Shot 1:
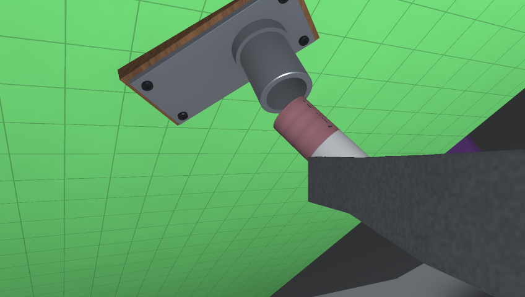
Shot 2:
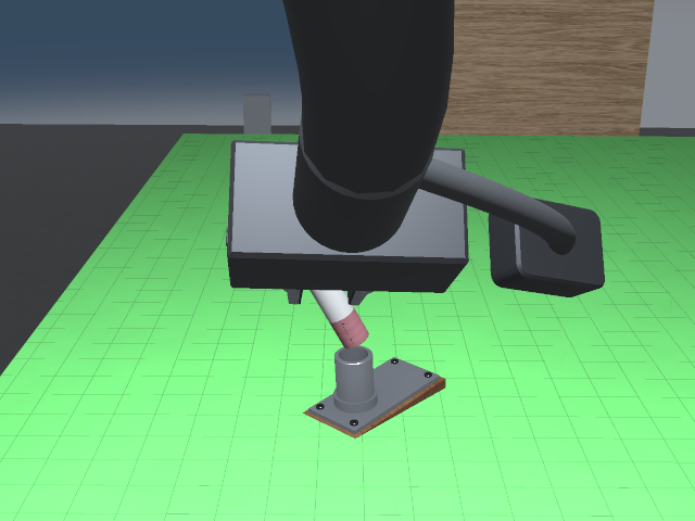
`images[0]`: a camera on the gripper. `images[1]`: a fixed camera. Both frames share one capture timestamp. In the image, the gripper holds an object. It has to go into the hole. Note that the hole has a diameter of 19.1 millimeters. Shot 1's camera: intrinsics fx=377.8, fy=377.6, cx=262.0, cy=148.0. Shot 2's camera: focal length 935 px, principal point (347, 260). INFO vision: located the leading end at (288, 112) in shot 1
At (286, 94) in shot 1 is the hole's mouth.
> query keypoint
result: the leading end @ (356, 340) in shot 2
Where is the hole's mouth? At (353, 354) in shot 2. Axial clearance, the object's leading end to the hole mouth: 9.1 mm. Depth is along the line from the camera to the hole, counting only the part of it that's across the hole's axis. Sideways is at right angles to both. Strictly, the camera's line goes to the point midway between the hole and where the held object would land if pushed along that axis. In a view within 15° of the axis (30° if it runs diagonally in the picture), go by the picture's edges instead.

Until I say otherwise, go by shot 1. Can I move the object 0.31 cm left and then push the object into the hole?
Not yet. That move goes the wrong way. Tilt the object's back end 18 degrees left and 18 degrees closer to the camera, pivoting on its leading end. Move the object 0.31 cm right. Then guide it straight in.
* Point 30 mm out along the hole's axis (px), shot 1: (315, 146)
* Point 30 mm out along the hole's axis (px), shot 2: (351, 312)
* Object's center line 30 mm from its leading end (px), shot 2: (334, 302)
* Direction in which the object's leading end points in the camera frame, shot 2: [0.47, 0.81, 0.34]
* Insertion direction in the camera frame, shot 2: [0.05, 0.92, 0.40]
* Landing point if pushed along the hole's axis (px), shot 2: (357, 352)
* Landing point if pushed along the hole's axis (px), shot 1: (280, 97)
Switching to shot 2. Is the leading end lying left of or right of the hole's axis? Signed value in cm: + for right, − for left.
0.24
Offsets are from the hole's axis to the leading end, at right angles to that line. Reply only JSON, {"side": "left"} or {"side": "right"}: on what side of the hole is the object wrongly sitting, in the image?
{"side": "right"}
